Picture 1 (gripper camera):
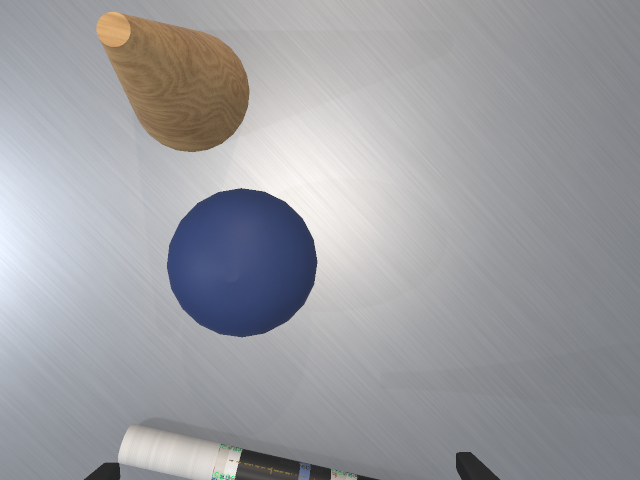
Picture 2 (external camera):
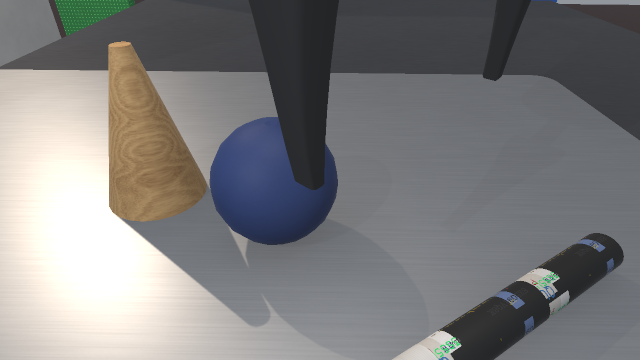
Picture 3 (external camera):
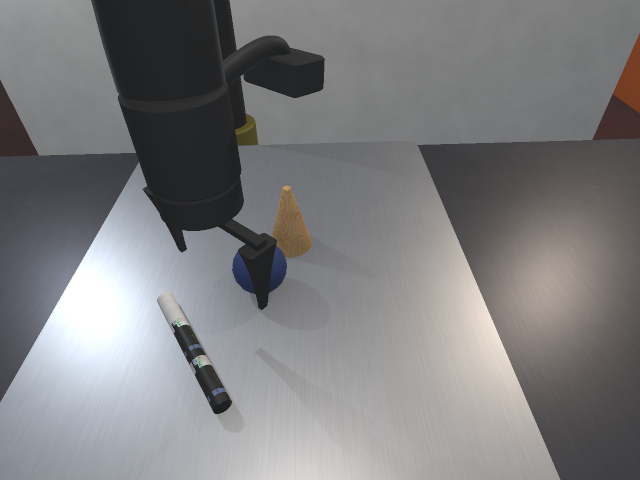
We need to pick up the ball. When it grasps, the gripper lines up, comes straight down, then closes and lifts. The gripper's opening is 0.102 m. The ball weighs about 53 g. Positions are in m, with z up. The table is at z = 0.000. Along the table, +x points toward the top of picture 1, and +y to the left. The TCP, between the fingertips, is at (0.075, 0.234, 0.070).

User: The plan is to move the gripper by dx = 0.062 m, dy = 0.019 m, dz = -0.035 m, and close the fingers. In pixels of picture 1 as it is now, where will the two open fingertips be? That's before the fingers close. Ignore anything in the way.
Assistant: (100, 253) and (381, 246)

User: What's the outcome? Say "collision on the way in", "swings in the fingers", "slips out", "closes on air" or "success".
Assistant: success

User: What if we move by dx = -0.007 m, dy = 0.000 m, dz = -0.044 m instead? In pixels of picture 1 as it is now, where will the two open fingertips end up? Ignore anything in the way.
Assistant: (165, 422) and (422, 414)

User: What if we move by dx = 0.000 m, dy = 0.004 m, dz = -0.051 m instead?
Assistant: (159, 399) and (409, 392)

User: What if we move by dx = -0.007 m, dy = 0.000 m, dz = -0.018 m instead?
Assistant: (142, 459) and (439, 450)

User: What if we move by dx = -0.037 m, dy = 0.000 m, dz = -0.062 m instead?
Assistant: (180, 470) and (413, 463)
